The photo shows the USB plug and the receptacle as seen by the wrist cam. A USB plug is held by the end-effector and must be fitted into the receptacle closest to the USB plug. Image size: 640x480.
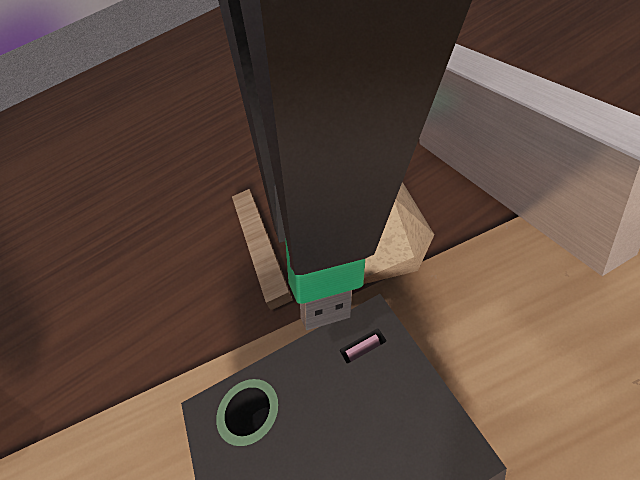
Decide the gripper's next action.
Tilt the USB plug's tail end 16° left, pivoting on its tip. Turn it 3° counterclockwise, as seen from its tail end. Shift the USB plug 6.1 mm right and 3.1 mm towards the camera. Then guide it straight in.
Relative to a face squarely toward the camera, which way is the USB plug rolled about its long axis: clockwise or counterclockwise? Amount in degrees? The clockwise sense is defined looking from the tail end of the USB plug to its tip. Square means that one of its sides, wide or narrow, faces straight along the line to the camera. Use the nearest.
21° counterclockwise
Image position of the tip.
(325, 317)
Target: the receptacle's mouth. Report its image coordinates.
(362, 345)
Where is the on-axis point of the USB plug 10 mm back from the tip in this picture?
(325, 290)
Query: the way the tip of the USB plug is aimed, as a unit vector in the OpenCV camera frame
[0.00, 0.78, 0.63]
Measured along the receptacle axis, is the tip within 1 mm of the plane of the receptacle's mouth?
no
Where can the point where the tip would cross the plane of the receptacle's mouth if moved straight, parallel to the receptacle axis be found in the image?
(338, 345)
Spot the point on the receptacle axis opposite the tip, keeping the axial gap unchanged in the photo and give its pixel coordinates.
(351, 317)
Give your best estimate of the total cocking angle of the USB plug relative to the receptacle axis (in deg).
16
